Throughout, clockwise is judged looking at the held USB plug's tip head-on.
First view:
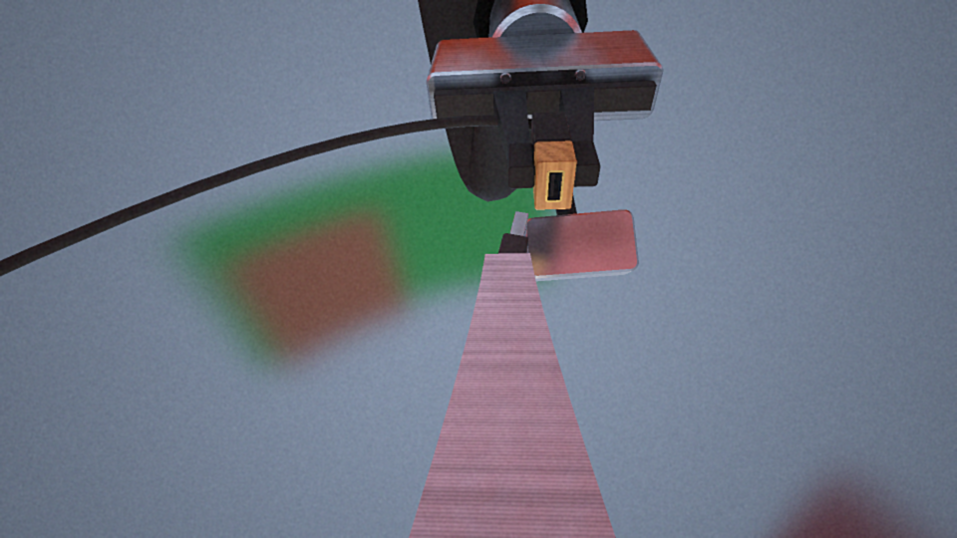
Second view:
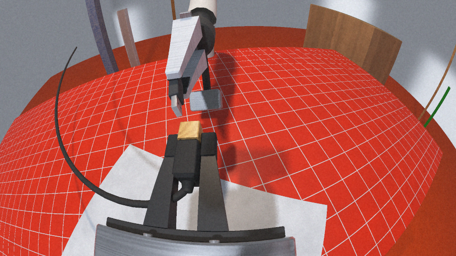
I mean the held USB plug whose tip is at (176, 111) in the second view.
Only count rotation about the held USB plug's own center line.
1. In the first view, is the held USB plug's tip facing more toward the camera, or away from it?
Away
